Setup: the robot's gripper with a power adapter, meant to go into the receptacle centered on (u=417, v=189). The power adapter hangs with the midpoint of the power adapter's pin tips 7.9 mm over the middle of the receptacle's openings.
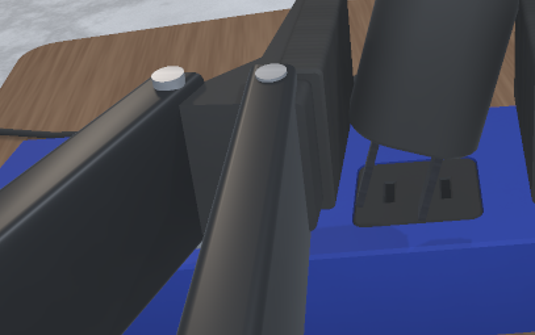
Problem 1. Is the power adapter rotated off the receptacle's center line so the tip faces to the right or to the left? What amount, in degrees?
Left, 18.5°

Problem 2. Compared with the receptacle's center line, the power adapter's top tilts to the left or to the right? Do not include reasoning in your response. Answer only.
Right

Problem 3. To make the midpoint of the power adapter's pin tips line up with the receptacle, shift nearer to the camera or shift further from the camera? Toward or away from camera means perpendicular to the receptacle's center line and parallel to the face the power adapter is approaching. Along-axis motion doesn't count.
Further

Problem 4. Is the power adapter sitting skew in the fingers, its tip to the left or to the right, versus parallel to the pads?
Left

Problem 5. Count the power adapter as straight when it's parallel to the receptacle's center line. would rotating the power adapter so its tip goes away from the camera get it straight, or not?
yes

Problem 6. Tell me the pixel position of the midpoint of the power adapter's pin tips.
x=390, y=206

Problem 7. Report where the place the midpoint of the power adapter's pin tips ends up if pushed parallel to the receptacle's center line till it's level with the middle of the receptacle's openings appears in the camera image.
x=393, y=238
